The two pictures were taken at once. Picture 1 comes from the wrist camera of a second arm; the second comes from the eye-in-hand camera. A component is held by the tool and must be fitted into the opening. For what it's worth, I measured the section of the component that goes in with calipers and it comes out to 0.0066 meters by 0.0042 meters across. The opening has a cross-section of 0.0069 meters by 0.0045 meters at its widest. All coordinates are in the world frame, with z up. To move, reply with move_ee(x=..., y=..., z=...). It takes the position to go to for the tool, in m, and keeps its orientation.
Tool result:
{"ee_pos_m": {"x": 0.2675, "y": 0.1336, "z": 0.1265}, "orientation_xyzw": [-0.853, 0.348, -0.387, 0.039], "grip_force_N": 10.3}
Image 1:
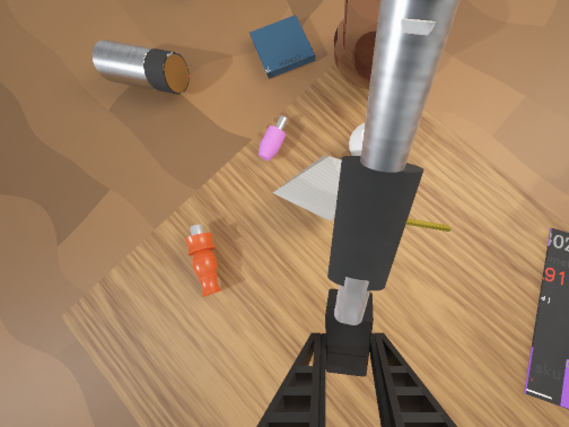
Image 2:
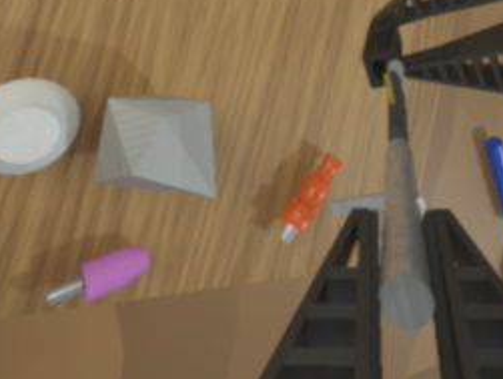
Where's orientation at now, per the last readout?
[-0.853, 0.348, -0.387, 0.039]
